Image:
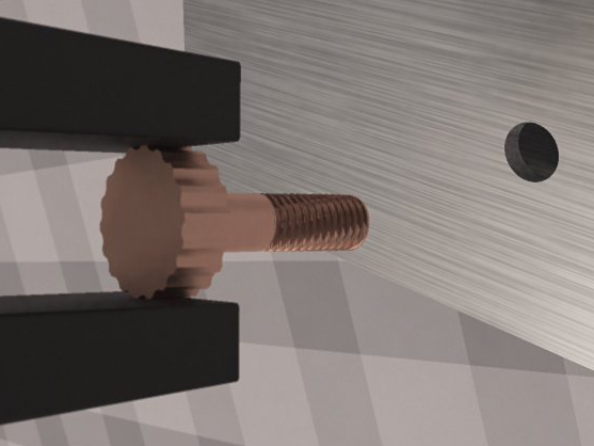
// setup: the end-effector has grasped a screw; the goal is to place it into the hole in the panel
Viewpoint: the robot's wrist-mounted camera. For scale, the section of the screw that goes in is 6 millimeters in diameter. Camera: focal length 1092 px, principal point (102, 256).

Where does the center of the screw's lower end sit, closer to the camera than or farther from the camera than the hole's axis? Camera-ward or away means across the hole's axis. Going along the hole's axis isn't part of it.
Farther
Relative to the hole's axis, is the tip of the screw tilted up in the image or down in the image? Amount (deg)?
Down, 16.2°
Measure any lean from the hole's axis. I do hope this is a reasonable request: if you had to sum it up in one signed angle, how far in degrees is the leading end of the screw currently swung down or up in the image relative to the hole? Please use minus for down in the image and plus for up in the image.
-16.2°
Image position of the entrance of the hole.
(531, 152)
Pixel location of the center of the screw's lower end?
(350, 222)
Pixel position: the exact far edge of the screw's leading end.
(332, 229)
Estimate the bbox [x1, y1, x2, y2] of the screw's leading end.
[331, 195, 370, 250]
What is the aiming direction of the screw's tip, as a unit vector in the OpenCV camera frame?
[0.85, -0.02, 0.52]
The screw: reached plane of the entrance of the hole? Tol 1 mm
No
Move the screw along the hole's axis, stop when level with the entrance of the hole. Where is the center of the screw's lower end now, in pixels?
(477, 170)
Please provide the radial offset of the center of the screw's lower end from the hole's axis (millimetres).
7.8 mm
